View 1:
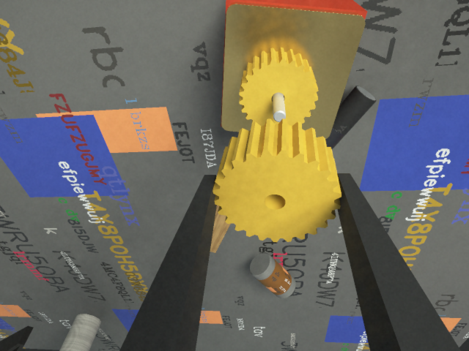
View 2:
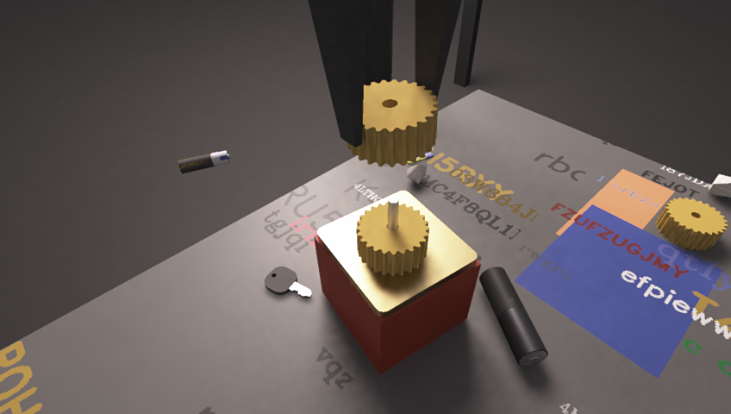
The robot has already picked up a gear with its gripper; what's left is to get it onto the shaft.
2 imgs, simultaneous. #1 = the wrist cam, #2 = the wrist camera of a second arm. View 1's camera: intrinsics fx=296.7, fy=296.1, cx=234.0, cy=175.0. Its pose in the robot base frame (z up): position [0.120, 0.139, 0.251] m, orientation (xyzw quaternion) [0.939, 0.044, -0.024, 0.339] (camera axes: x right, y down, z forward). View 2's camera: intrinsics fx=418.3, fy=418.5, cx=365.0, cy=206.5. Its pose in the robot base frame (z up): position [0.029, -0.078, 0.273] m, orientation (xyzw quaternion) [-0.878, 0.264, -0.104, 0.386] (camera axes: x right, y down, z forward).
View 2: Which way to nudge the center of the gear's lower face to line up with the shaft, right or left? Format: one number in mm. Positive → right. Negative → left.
2.3

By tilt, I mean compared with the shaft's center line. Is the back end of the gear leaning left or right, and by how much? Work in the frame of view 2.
Left, 3°

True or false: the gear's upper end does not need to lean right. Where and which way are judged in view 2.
false

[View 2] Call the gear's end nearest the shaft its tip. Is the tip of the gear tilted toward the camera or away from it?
away

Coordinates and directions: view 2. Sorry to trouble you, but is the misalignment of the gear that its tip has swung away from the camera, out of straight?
Yes

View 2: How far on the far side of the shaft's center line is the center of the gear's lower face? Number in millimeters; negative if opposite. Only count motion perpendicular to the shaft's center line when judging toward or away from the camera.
-2.0

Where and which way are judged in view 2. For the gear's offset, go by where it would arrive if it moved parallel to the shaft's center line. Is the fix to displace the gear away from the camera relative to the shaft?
Yes

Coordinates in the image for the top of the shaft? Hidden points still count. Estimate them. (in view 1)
(279, 117)

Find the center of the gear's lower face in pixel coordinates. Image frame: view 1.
(276, 167)

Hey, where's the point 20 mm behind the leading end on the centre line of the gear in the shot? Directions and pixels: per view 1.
(274, 202)

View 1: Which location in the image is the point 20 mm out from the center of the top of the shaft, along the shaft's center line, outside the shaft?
(281, 137)

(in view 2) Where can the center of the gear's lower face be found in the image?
(391, 138)

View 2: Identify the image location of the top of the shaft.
(393, 199)

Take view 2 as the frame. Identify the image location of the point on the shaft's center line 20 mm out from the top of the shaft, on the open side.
(394, 172)

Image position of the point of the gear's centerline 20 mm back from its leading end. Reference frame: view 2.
(389, 103)

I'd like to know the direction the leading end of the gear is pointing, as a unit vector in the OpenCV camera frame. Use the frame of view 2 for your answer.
[0.07, 0.71, 0.71]

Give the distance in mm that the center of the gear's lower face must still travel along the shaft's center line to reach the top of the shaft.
43.0 mm

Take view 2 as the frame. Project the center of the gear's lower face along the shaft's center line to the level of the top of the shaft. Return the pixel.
(389, 201)

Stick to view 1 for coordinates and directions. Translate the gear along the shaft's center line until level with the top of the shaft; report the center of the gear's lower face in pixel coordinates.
(273, 116)
